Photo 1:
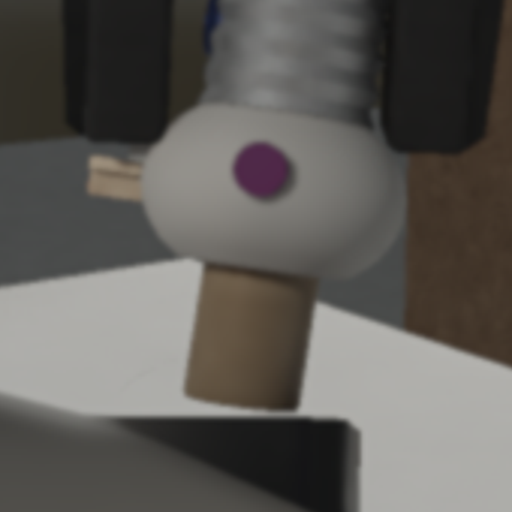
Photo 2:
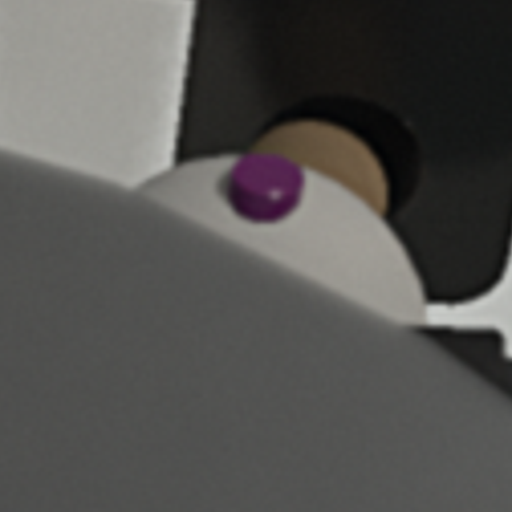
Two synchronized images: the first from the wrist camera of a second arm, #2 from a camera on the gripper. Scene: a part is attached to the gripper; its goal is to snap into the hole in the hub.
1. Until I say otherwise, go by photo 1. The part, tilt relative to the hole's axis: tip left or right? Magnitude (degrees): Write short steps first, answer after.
Tip at (240, 403)
30 mm back along its center line: (293, 72)
If it were straight, that would be at (251, 76)
The difference has a component of 41.0 px right
At about 10.89 px/mm, that's 41.0 / 10.89 = 3.8 mm
Its back end leans asin(3.8 / 30) = 7° that way, so its tip points left
Answer: left, 7 degrees

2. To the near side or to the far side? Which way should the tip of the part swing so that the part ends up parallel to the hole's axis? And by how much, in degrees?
near side, 9 degrees

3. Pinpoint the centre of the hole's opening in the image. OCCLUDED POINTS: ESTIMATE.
(223, 427)

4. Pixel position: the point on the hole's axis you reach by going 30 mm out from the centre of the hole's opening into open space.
(234, 97)

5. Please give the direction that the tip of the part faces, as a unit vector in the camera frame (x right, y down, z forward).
[-0.14, 0.98, -0.13]

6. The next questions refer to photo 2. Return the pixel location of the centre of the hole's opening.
(338, 165)

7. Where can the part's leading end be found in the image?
(314, 186)

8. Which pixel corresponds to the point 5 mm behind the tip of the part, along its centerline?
(297, 222)

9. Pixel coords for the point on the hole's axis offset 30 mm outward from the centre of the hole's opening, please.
(284, 484)

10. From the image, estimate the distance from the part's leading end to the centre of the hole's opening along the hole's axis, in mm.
2.1 mm

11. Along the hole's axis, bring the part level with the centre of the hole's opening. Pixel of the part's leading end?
(318, 166)

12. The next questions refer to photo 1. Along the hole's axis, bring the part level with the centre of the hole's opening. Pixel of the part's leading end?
(240, 427)
